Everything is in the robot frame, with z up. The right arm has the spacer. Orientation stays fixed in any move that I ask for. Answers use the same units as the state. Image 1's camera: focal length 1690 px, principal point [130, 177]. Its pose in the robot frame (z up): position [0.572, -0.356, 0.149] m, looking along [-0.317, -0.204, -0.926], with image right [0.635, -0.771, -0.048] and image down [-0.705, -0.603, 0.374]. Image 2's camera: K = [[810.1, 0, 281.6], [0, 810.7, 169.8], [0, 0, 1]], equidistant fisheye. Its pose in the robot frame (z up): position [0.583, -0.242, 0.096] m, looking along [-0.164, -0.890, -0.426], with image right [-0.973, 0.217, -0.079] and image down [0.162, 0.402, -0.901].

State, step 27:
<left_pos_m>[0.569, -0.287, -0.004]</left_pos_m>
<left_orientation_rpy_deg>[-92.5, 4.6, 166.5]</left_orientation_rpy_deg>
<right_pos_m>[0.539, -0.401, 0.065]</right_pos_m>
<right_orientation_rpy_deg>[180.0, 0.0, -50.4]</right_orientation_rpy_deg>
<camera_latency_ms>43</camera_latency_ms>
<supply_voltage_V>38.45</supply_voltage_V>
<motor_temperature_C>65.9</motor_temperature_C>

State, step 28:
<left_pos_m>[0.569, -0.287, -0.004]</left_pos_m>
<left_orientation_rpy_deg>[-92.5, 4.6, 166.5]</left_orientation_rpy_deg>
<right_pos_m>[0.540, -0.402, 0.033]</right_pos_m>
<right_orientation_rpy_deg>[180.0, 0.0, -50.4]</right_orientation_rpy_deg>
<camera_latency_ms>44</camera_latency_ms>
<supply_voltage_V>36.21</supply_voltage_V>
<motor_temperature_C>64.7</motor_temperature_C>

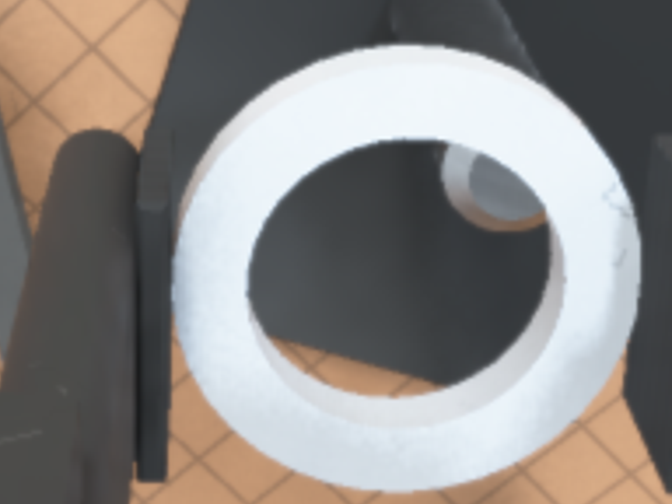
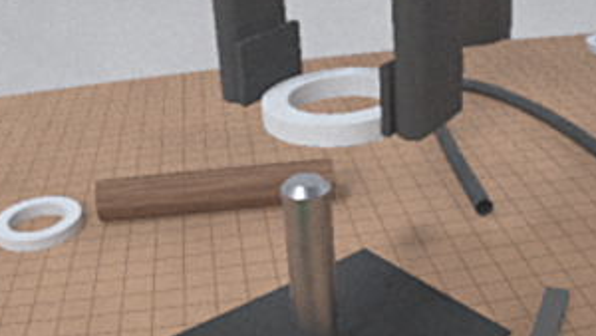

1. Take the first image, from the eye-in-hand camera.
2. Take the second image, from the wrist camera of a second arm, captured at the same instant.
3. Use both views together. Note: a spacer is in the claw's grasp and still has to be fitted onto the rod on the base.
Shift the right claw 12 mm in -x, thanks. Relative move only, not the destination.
[-0.012, 0.000, 0.000]
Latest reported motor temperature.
64.7 C
